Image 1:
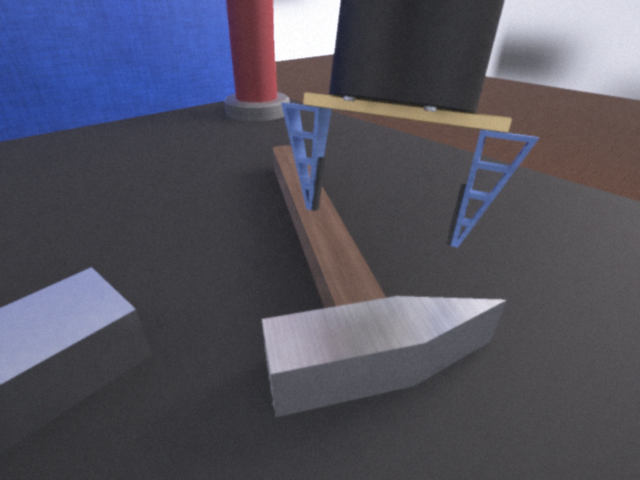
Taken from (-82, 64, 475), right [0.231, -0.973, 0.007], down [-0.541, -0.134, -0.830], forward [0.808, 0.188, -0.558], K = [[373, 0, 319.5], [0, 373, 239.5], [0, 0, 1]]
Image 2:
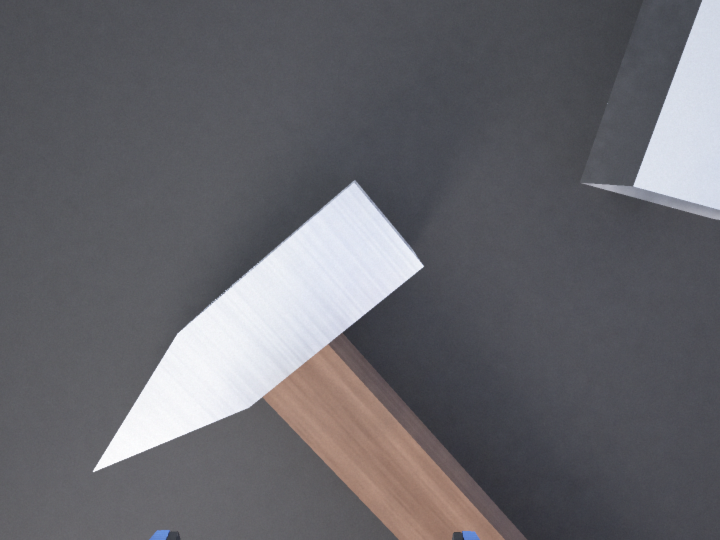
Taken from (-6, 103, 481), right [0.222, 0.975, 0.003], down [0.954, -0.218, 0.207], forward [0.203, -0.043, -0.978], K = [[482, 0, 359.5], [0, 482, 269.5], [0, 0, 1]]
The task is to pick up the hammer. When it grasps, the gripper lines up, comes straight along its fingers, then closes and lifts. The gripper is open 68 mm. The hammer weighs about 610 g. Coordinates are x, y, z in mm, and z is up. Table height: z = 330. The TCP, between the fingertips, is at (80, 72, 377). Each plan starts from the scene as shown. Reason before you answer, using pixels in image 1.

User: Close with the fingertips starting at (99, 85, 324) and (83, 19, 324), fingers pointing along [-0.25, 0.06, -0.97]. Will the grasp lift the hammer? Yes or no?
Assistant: Open fingertips: (352, 280) and (464, 315)
Their height above the table: -6 mm
Way in: a finger hits the hammer at (350, 237).
Answer: No

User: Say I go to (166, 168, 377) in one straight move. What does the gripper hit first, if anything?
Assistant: Path of the gripper's tip: (377, 225) to (260, 149)
Height above the table: 47 mm to 47 mm
Nothing is in the way.
Answer: Nothing

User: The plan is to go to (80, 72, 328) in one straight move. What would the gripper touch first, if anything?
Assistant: Path of the gripper's tip: (377, 225) to (369, 297)
Height above the table: 47 mm to -2 mm
After 25 mm, a finger hits the hammer at (315, 246).
Answer: The hammer

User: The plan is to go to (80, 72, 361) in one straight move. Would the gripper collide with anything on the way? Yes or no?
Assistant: Path of the gripper's tip: (377, 225) to (374, 251)
Height above the table: 47 mm to 31 mm
Nothing is in the way.
Answer: No
